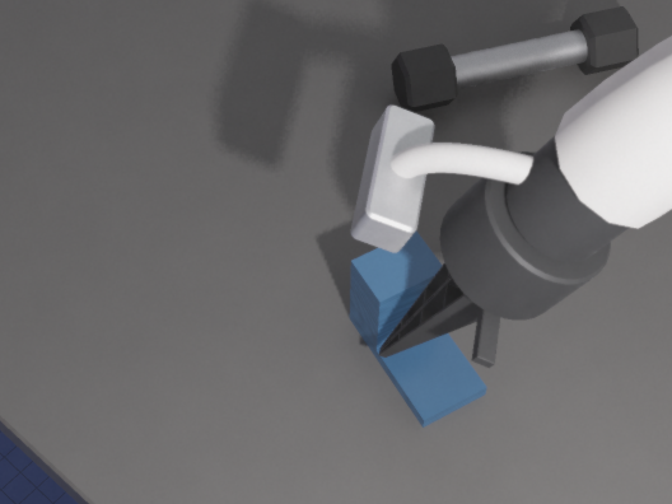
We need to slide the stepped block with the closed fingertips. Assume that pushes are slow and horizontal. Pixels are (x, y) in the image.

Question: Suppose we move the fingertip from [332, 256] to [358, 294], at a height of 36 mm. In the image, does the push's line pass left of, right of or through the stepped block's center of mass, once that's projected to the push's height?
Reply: Left of it

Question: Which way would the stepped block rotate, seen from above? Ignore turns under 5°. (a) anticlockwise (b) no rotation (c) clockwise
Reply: a
